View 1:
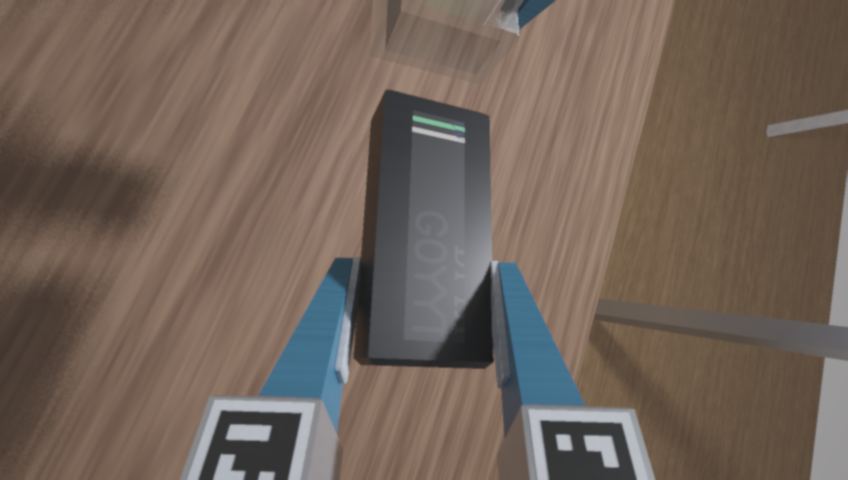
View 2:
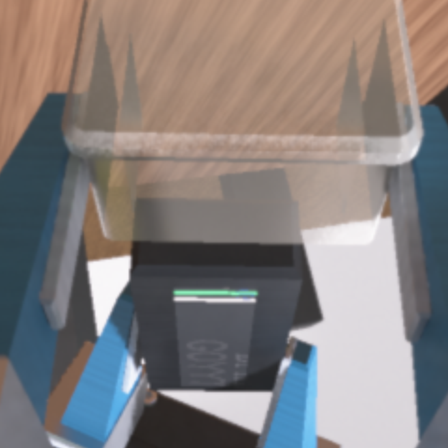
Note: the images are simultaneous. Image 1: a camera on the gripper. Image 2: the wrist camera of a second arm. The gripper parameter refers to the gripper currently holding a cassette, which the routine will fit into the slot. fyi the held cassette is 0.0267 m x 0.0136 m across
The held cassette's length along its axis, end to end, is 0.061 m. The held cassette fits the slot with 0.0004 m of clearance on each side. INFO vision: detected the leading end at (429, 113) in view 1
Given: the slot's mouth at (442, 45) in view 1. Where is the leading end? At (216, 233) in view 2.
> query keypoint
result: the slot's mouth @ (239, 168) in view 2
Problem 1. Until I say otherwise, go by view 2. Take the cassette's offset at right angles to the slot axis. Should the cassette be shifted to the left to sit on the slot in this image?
No
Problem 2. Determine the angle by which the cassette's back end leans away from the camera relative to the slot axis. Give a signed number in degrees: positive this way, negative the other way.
0
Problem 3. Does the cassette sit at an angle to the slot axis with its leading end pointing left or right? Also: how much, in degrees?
1° right
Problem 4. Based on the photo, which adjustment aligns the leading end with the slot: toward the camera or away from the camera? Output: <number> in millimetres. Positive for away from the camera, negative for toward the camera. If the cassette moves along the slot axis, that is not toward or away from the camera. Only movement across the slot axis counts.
-1
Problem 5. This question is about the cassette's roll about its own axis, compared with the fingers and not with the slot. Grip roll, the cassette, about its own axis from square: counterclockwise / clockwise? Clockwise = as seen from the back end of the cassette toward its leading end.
clockwise
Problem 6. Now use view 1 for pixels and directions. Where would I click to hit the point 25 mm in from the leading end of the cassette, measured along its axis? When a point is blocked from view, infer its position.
(426, 206)
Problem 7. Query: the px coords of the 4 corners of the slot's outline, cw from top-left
(401, 11), (501, 41), (476, 74), (385, 50)
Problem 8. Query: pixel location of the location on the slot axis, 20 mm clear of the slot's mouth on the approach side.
(441, 111)
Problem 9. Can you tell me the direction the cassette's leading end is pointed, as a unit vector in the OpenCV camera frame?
[0.03, -0.96, 0.29]
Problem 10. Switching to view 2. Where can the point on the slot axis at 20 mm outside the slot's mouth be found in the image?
(236, 234)
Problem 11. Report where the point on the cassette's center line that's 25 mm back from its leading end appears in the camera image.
(215, 295)
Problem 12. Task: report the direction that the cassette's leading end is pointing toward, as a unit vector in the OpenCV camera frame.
[0.03, -0.63, -0.78]
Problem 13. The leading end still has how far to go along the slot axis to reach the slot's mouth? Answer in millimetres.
21 mm
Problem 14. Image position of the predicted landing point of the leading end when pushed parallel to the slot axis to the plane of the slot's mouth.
(216, 164)
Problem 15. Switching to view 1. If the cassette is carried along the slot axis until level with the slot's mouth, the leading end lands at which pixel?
(430, 44)
